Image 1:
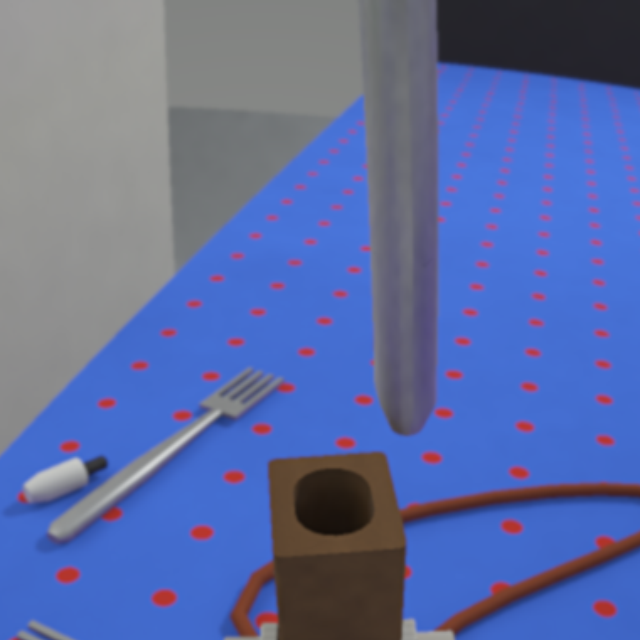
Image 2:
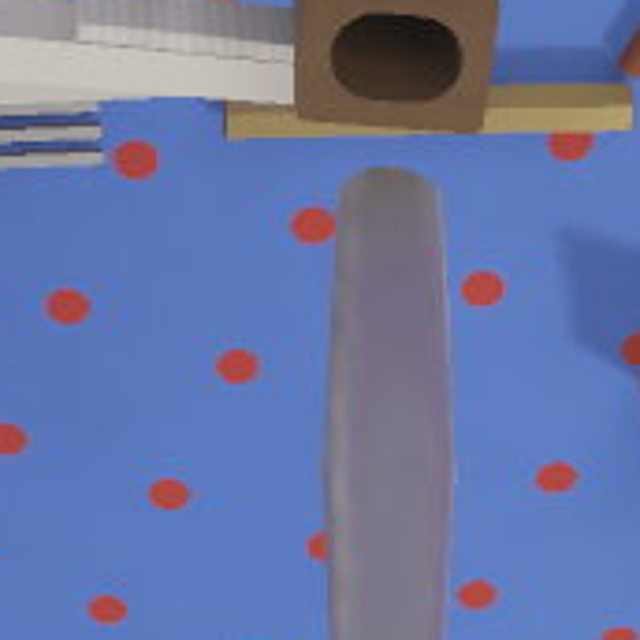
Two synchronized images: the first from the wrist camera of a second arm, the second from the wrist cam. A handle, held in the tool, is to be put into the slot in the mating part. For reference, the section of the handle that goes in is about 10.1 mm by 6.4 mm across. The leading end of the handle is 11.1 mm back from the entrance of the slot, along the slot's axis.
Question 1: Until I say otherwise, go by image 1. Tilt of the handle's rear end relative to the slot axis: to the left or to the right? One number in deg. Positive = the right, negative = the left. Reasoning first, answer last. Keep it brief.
Leading end at (404, 419)
30 mm back along its center line: (402, 170)
If it were straight, that would be at (407, 165)
The difference has a component of 6.5 px to the left
At about 10.22 px/mm, that's 6.5 / 10.22 = 0.6 mm
Its rear end leans asin(0.6 / 30) = 1° that way, so its leading end points to the right
Answer: -1
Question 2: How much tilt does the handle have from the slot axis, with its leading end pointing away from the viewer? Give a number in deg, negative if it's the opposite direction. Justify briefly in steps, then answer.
If it were straight, the handle would be seen about 57° from end-on
It's seen about 54° from end-on
Its rear end leans 57 - 54 = 3° toward the viewer, so its leading end points away from the viewer
Answer: 3
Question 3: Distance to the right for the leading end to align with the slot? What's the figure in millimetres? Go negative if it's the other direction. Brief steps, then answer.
Leading end at (404, 419), slot at (333, 500)
Gap along the axis ≈ 11.1 mm
Pushed straight in, it lands at (402, 497)
Its miss has a component of 69.4 px to the right
Scale that way ≈ 8.27 px/mm
Offset = 69.4 / 8.27 = 8.4 mm
Answer: -8.4
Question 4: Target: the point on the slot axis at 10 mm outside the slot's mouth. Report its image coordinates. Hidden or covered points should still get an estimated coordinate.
(331, 431)
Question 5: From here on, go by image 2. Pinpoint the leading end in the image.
(389, 185)
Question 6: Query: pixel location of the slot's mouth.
(396, 58)
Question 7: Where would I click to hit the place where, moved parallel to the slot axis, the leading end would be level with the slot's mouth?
(384, 133)
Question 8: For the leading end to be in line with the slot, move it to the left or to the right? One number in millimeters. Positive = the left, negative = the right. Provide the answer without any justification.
-2.1
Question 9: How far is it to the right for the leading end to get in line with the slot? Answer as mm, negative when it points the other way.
2.1
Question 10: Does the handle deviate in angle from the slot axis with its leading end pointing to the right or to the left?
right
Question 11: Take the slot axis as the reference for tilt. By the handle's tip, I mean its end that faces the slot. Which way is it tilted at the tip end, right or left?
right
